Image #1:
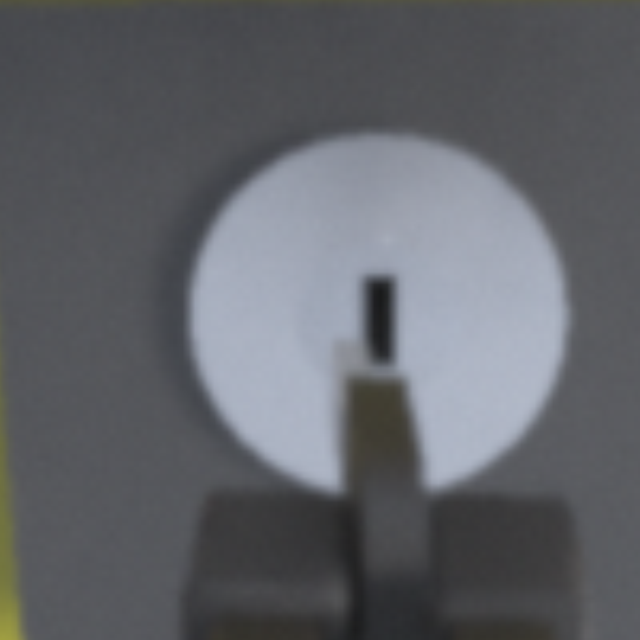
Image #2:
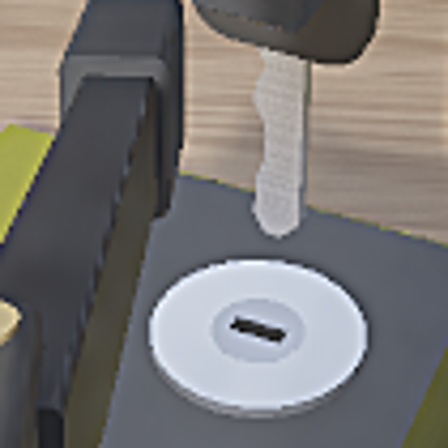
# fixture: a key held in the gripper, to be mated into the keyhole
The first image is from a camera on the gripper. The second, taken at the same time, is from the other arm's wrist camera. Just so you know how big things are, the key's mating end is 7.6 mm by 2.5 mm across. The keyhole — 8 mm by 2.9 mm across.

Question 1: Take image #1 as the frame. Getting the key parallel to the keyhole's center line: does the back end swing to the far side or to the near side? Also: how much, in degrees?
far side, 1°
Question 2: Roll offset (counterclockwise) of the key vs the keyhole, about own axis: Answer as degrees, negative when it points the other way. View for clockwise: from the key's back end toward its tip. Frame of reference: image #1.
-2
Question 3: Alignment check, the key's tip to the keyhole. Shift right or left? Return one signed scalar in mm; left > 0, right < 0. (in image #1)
-2.4
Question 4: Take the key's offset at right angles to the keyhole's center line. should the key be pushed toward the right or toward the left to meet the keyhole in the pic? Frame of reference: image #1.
toward the right
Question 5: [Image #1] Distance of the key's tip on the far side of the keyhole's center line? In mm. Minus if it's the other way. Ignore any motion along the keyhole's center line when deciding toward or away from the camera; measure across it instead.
-0.8
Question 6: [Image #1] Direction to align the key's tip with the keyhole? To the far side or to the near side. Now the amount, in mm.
far side, 0.8 mm
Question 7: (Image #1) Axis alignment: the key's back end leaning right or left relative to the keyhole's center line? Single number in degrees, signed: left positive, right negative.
-4
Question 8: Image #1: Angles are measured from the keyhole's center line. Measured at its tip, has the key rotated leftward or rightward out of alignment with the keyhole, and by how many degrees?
Leftward, 4°
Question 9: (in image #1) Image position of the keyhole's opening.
(378, 321)
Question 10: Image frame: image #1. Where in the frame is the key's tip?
(345, 377)
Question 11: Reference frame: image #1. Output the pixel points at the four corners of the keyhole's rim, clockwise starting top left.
(360, 274), (395, 274), (396, 367), (361, 367)
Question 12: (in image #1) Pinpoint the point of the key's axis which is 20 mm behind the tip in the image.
(359, 466)
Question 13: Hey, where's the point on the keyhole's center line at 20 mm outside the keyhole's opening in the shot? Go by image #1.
(376, 400)
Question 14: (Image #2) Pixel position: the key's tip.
(275, 229)
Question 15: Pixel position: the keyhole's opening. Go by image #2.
(258, 330)
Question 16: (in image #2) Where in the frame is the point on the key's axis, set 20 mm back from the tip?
(279, 117)
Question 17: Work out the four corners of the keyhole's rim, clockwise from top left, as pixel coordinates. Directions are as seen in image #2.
(236, 316), (287, 331), (280, 344), (228, 328)
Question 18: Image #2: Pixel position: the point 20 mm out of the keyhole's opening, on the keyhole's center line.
(263, 221)
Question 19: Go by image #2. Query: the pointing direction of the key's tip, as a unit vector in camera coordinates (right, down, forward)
[-0.05, 0.78, 0.62]
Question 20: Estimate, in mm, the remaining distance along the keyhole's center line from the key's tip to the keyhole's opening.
17.3 mm
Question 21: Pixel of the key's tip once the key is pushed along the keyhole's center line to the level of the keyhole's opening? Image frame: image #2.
(270, 321)
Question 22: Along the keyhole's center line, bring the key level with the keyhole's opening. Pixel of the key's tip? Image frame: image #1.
(350, 310)
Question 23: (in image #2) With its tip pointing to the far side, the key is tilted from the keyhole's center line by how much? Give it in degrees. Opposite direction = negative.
4
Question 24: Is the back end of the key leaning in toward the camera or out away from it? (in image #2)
toward
